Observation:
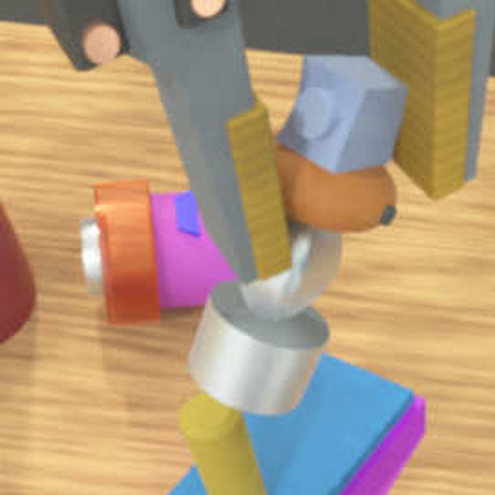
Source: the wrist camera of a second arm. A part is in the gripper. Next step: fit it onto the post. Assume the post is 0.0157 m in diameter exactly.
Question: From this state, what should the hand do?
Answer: Swing the part's back end 32.2° to the left and 9.3° nearer to the camera, pivoting on its leading end. Move the part 10.3 mm to the left and 7.8 mm further from the camera. Then push it straight on.
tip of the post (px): [207, 408]
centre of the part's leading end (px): [244, 378]
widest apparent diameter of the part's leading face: 119 px
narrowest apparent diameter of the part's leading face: 61 px
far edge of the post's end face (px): [202, 391]
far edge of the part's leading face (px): [228, 344]
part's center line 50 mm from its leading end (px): [333, 153]
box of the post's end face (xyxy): [184, 390, 231, 427]
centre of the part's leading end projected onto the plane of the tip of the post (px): [256, 418]
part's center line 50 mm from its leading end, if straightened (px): [190, 184]
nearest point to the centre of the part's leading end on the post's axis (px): [193, 368]
